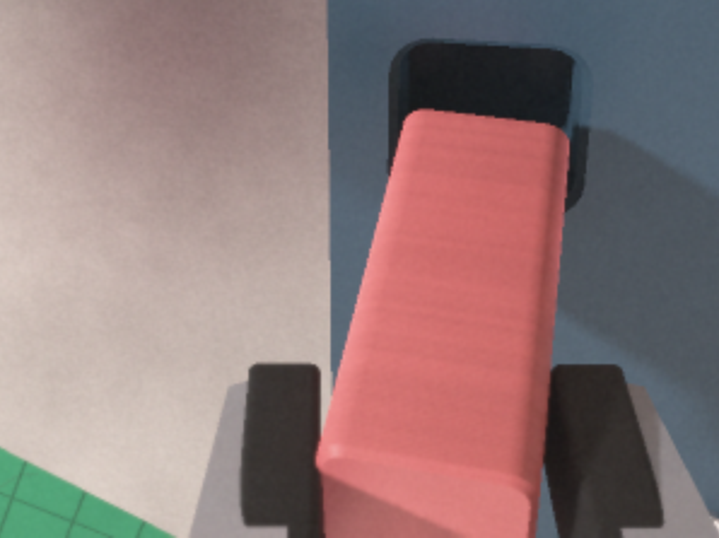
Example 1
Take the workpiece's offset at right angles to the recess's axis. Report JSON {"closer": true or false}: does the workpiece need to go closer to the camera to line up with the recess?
{"closer": true}
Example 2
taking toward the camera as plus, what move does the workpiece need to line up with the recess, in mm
+4.5 mm
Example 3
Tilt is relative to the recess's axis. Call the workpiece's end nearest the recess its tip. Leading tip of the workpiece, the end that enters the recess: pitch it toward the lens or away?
Away
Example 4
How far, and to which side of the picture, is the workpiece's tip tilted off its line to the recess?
5° to the right
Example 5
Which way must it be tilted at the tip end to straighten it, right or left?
left
